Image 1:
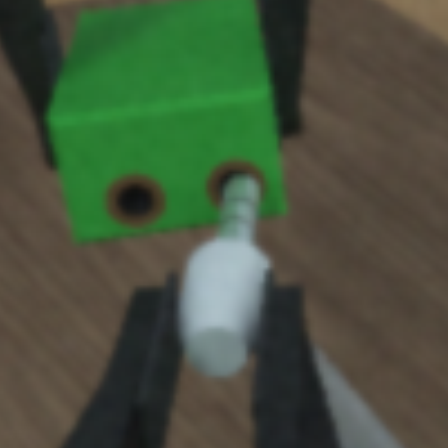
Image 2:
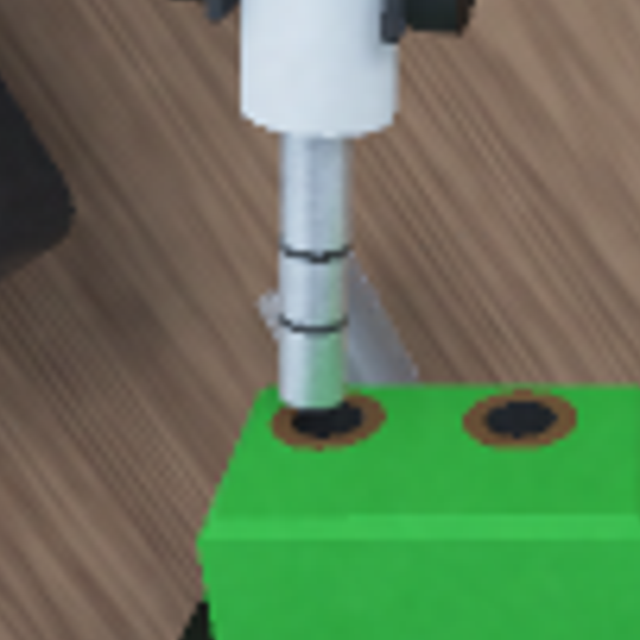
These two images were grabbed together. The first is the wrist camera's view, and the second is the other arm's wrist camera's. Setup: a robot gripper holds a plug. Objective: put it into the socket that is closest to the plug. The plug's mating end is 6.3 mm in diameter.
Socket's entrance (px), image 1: (236, 186)
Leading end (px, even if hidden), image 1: (242, 189)
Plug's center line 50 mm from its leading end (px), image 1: (217, 348)
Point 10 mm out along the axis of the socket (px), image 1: (238, 210)
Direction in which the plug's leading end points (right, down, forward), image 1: [0.02, -0.41, 0.91]
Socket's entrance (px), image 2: (328, 419)
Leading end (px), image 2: (312, 400)
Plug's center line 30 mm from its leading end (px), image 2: (318, 109)
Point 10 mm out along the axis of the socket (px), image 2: (317, 330)
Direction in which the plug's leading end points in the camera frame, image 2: [-0.11, 0.87, 0.48]
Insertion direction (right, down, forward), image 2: [0.01, 0.87, 0.50]
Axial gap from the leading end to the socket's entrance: 2.5 mm
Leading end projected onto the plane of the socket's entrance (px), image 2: (314, 422)
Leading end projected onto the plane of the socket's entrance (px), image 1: (242, 183)
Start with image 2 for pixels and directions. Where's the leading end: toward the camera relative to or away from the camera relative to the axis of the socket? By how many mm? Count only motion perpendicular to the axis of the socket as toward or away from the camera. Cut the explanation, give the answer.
Toward, 0.3 mm
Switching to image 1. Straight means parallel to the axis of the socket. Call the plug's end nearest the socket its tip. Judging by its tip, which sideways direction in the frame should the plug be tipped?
Left
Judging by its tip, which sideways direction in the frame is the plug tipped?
Right
